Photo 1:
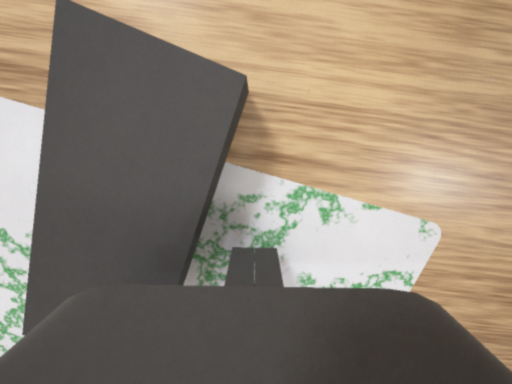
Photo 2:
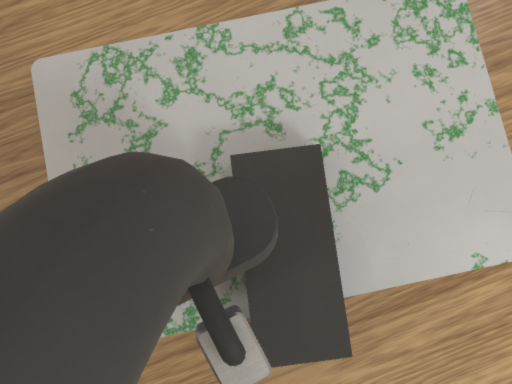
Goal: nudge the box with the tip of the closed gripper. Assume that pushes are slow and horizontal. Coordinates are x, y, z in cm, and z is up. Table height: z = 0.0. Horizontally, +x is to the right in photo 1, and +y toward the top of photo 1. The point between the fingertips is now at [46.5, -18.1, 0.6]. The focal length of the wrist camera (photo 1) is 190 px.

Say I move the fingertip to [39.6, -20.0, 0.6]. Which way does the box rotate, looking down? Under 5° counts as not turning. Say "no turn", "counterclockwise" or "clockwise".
clockwise

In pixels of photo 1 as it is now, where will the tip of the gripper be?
[138, 288]

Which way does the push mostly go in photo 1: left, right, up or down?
left

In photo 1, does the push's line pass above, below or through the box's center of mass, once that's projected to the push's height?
Below it
